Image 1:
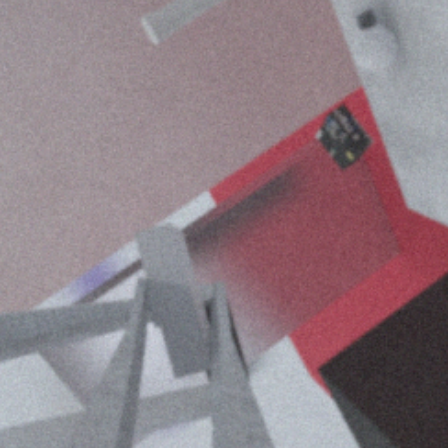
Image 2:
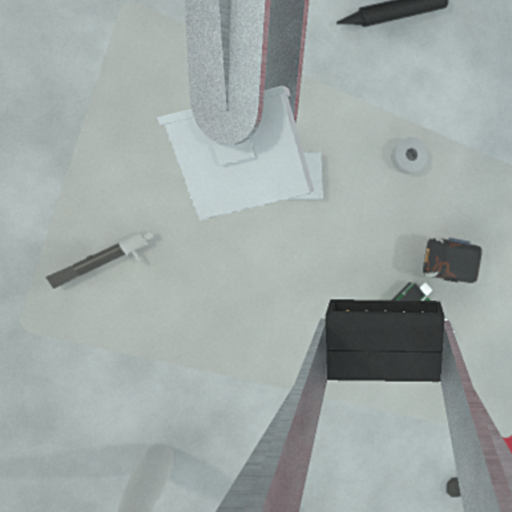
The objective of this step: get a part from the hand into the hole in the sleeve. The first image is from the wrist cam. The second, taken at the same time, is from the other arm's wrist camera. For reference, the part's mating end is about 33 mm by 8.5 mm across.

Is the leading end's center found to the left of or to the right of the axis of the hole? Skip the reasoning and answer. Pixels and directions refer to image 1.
Left

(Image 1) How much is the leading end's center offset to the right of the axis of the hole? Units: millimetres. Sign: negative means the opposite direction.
-11.9
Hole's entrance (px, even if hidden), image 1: [221, 361]
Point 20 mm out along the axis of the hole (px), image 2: [386, 245]
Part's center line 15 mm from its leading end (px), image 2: [241, 152]

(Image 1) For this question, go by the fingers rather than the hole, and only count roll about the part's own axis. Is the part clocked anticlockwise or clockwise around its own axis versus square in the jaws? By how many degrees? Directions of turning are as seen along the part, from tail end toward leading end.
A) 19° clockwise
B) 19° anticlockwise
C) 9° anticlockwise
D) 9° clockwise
B
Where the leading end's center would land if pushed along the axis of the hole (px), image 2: [266, 306]
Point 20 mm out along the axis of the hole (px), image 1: [222, 390]
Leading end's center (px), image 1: [183, 290]
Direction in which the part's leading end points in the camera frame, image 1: [0.07, 0.01, 1.00]
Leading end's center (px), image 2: [258, 205]

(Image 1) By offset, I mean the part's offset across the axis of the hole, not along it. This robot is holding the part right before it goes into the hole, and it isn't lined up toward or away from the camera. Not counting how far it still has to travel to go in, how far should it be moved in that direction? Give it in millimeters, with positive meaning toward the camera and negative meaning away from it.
-35.6 mm
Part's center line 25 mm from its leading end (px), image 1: [174, 299]
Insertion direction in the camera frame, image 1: [0.03, -0.23, 0.97]
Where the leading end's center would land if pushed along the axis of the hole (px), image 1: [187, 257]
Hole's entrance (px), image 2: [385, 306]
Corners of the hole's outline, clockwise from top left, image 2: [334, 300], [435, 302], [438, 312], [331, 311]

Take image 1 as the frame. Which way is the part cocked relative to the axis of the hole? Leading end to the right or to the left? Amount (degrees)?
Right, 3°

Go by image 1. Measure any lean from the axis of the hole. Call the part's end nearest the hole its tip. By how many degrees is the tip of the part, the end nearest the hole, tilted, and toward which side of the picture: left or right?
3° to the right

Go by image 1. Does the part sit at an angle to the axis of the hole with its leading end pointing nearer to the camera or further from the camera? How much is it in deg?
Further, 14°
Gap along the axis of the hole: 31.9 mm
